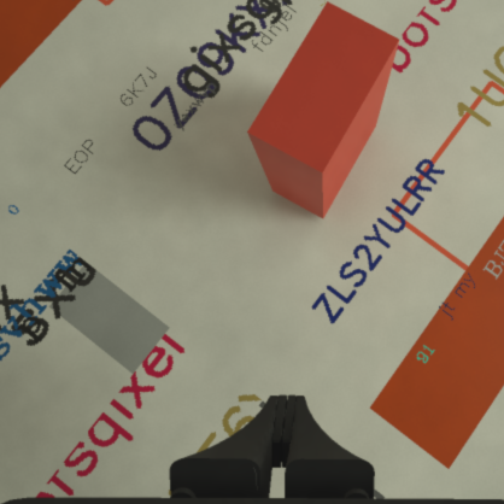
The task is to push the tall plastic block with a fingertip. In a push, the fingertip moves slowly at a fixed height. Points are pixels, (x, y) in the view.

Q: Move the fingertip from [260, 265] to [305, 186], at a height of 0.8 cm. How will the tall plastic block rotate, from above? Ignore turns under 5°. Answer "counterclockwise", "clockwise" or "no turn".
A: no turn
